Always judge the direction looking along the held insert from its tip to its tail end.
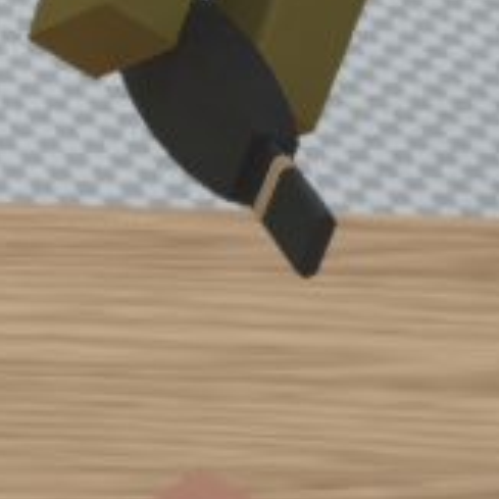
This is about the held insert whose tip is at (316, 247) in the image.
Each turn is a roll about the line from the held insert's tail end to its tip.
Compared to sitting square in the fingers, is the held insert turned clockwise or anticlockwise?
Anticlockwise

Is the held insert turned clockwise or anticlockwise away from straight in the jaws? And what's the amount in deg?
Anticlockwise, 15°
